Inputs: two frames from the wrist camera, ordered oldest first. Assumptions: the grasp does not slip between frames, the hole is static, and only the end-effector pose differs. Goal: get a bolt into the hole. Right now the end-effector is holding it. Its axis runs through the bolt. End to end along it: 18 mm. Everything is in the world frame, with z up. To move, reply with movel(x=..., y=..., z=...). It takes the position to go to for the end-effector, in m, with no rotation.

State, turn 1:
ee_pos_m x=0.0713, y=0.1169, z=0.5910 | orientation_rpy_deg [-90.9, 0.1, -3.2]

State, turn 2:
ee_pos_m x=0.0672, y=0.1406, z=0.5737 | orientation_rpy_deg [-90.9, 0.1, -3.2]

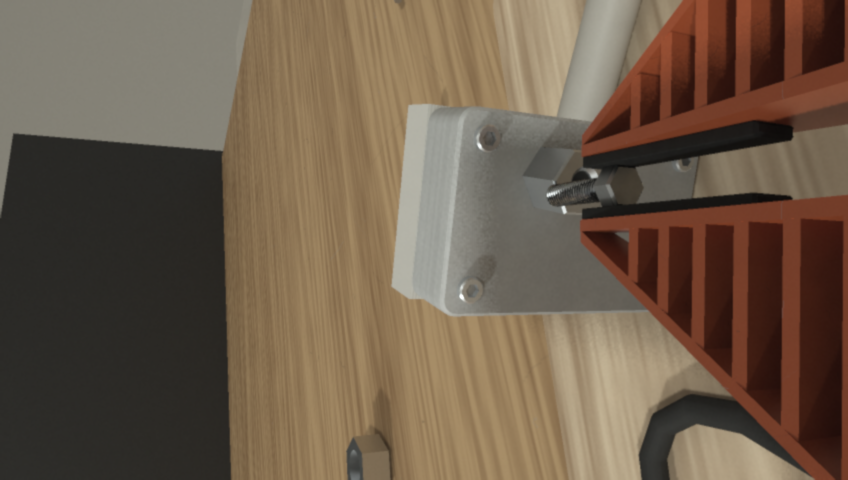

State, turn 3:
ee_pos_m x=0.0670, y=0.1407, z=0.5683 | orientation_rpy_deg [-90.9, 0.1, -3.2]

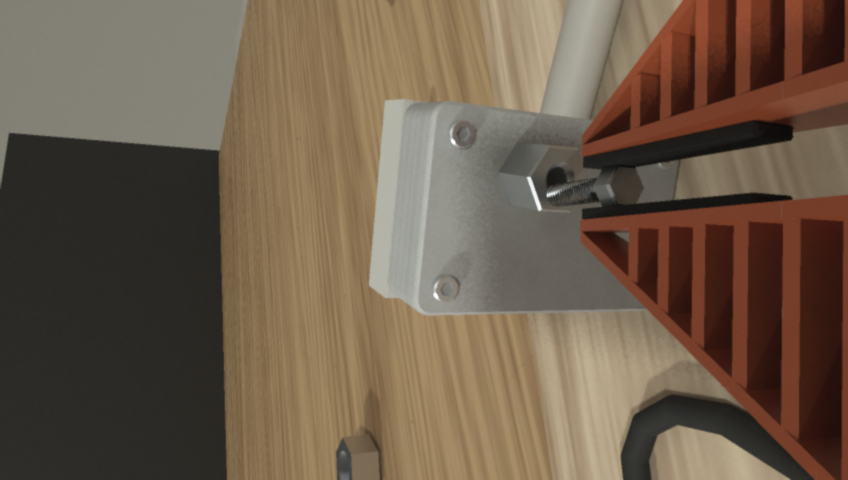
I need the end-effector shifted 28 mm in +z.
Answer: movel(x=0.0670, y=0.1407, z=0.5963)
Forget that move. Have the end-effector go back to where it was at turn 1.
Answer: movel(x=0.0713, y=0.1169, z=0.5910)
